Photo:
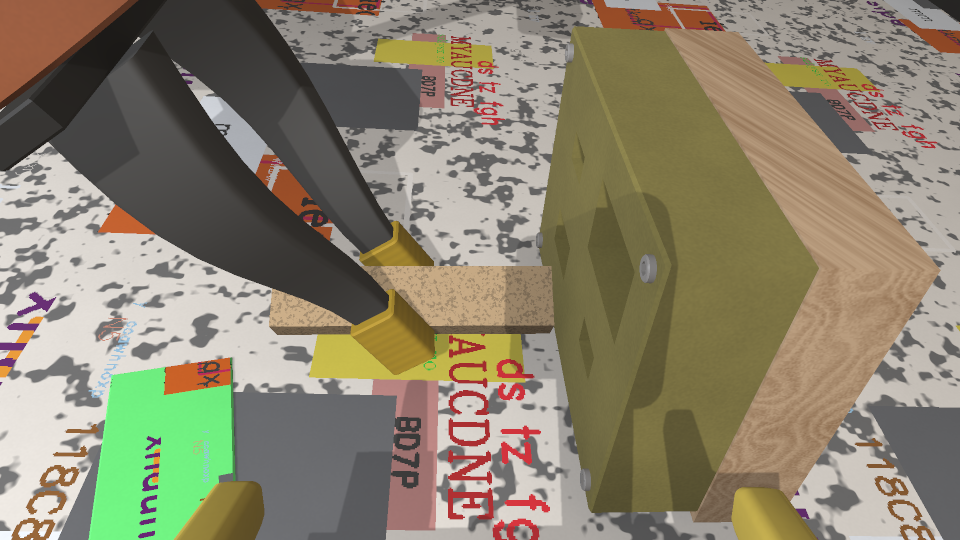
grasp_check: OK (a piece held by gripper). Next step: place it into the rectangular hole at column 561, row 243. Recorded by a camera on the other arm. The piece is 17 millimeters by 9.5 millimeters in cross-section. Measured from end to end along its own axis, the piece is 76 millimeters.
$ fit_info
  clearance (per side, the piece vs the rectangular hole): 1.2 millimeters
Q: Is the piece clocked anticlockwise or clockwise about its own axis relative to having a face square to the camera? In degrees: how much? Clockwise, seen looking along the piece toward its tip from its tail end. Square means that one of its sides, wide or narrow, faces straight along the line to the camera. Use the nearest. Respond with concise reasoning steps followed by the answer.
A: Across its tip, its midline runs from (549, 271) to (551, 329)
Square to the camera, that would run from (550, 269) to (550, 330)
So it's rolled about 16° anticlockwise
=> Anticlockwise, 16°
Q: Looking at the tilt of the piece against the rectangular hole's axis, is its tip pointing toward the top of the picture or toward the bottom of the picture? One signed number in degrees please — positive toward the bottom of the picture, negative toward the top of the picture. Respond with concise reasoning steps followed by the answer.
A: Tip at (550, 300)
50 mm back along its center line: (371, 300)
If it were straight, that would be at (370, 297)
The difference has a component of 3.4 px toward the bottom of the picture
At about 3.62 px/mm, that's 3.4 / 3.62 = 0.9 mm
Its tail end leans asin(0.9 / 50) = 1° that way, so its tip points toward the top of the picture
=> -1
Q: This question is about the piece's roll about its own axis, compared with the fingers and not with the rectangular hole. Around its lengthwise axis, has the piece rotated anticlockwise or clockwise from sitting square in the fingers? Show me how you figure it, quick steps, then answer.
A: Across its tip, its midline runs from (549, 271) to (551, 329)
Square in the fingers, that would run from (547, 280) to (553, 321)
So it's rolled about 31° clockwise
=> Clockwise
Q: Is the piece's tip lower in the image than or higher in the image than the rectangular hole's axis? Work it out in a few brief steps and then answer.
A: Tip at (550, 300), rectangular hole at (561, 243)
Gap along the axis ≈ 4.2 mm
Pushed straight in, it lands at (565, 300)
Its miss has a component of 56.9 px toward the bottom of the picture
Scale that way ≈ 3.49 px/mm
Offset = 56.9 / 3.49 = 16.3 mm
=> Lower
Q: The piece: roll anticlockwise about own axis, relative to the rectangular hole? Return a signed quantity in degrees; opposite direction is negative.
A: -31
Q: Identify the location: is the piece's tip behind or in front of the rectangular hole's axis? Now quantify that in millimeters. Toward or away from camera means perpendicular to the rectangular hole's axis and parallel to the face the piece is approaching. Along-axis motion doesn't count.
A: In front, 6.4 mm
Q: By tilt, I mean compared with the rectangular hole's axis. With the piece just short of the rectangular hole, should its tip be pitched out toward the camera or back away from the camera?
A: Back away from the camera
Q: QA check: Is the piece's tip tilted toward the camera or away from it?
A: The tip is tilted 3° toward the camera.
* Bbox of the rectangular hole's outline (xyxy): [554, 207, 570, 280]
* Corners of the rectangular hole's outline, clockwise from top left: (560, 207), (570, 248), (563, 280), (554, 238)
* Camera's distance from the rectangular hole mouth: 20.6 cm
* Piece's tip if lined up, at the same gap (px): (547, 243)
